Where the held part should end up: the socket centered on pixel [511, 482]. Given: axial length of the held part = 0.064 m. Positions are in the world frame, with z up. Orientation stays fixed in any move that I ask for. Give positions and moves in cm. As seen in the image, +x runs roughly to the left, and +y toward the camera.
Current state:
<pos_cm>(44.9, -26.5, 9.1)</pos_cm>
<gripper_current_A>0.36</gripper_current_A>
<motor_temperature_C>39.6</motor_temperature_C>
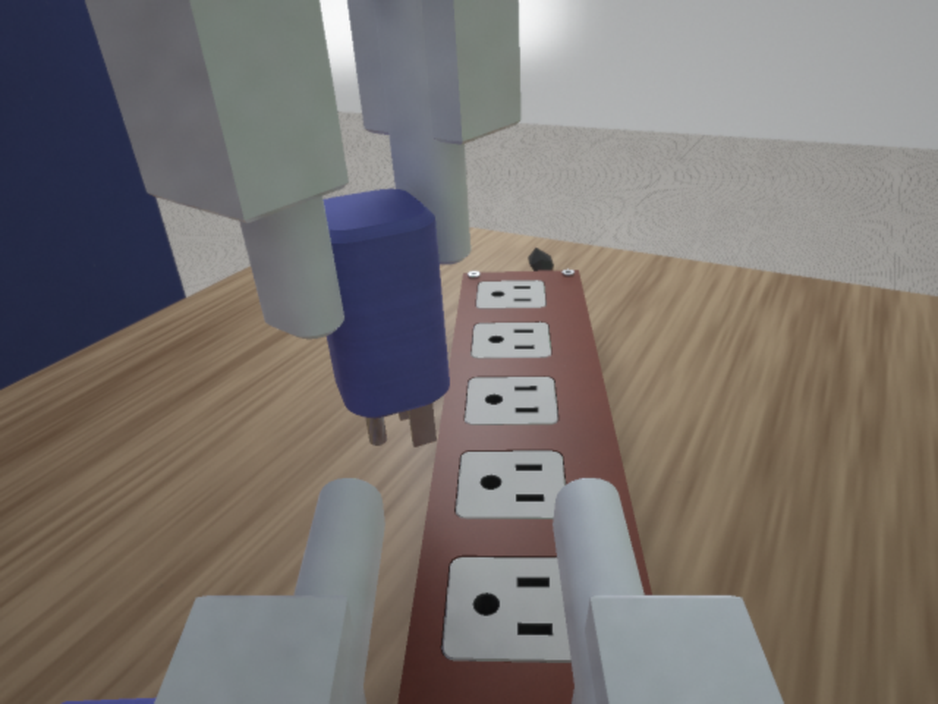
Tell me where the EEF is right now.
(44.9, -26.5, 9.1)
